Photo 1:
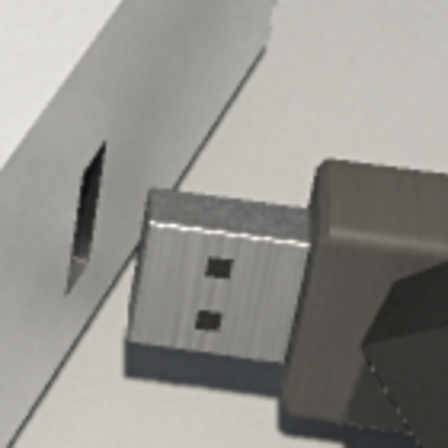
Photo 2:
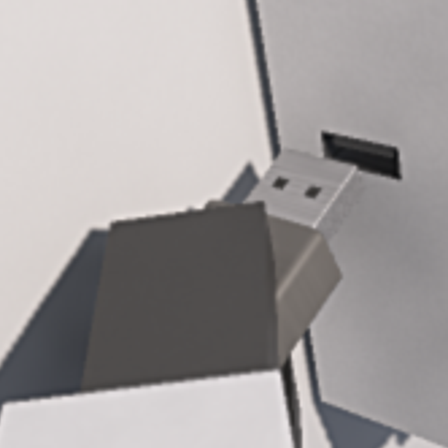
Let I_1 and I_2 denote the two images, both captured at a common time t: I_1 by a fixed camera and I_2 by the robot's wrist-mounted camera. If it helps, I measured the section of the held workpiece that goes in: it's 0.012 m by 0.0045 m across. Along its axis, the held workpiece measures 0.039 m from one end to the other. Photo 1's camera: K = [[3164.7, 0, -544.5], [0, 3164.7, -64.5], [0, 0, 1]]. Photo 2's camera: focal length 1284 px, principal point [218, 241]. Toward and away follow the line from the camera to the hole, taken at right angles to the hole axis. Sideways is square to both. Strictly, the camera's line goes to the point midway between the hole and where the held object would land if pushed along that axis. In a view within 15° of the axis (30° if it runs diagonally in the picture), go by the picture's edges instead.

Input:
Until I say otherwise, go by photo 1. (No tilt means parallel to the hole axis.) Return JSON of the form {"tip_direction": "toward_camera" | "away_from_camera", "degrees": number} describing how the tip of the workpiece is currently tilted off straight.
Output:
{"tip_direction": "toward_camera", "degrees": 15}
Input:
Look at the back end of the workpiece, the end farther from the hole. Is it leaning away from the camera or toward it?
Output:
Away
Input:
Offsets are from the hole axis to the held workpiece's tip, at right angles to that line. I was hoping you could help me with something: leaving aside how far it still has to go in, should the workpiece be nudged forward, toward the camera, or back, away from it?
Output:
forward
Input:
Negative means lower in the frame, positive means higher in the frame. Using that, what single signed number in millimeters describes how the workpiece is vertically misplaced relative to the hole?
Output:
-2.0 mm
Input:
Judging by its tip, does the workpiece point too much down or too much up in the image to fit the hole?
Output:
down
